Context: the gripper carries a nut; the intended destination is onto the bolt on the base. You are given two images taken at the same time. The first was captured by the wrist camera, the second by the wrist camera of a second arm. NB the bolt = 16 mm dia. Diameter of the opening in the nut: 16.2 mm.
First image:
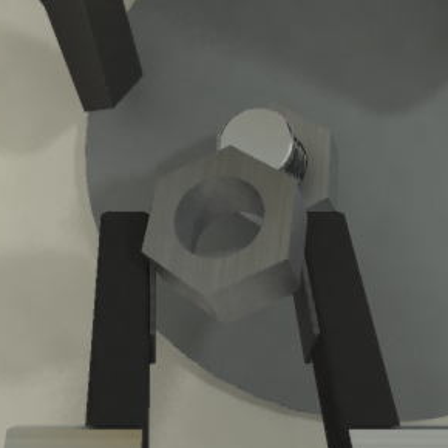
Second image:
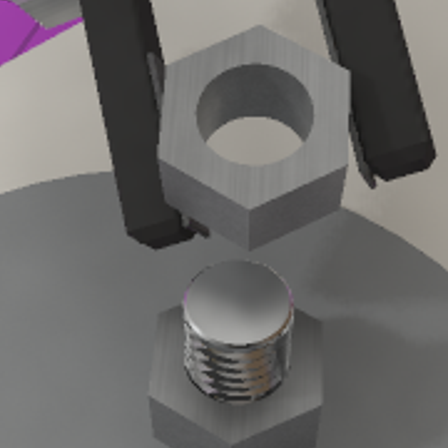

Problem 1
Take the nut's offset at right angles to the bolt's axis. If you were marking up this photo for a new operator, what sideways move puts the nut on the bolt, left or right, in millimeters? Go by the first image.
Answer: Right, 3.8 mm

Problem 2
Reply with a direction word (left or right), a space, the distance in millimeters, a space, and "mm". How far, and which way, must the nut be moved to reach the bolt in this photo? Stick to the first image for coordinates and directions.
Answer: right 3.8 mm

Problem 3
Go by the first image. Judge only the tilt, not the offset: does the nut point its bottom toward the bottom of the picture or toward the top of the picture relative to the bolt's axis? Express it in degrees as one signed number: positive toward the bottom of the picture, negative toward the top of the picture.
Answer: 14.3

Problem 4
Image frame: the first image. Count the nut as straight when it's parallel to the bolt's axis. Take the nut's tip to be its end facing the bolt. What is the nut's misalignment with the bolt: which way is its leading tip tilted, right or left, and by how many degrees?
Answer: Left, 2.0 degrees

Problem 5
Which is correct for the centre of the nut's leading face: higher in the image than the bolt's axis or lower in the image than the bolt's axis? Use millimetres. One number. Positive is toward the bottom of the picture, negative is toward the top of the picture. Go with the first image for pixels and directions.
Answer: 22.7

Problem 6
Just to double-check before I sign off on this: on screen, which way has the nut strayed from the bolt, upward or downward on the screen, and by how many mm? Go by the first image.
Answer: Downward, 22.7 mm

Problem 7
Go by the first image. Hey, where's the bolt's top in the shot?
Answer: (254, 141)

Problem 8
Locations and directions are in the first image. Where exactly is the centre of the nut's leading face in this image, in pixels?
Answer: (236, 250)

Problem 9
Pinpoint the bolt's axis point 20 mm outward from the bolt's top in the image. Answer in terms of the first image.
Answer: (228, 104)

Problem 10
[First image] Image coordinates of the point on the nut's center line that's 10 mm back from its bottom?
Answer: (223, 225)

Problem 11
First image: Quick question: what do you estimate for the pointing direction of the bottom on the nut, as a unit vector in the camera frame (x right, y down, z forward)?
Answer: [0.32, 0.54, 0.78]

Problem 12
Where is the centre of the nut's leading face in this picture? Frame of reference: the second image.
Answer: (254, 162)

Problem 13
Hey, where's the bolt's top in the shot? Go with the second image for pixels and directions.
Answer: (238, 301)

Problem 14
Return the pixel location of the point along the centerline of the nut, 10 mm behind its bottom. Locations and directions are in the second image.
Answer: (254, 127)

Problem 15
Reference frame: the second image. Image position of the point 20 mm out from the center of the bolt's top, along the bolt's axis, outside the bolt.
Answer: (239, 205)

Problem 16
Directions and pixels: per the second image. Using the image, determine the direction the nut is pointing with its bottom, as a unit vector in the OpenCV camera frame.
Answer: [0.05, 0.37, 0.93]

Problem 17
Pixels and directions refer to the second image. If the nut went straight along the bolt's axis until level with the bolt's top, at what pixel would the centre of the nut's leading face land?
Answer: (253, 180)

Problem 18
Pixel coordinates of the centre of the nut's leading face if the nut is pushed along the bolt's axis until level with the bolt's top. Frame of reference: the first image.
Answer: (241, 253)
